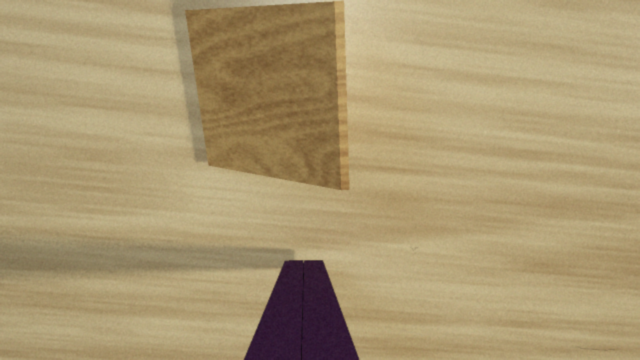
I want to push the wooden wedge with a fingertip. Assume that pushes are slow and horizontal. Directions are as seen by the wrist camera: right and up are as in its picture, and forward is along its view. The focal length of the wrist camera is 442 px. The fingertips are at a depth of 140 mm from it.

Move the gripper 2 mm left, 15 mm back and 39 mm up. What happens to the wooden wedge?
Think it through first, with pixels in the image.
The push goes from (304, 267) to (293, 139).
In the image, it goes mostly up.
The center of mass is at (286, 92).
The push's line passes through the center of mass.
Pushing up, through the center of mass, slides it with almost no turn.
Answer: It slides along with almost no turn.

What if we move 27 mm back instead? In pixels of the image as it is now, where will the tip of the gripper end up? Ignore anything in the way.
(300, 288)

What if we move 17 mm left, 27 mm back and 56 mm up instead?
(236, 71)
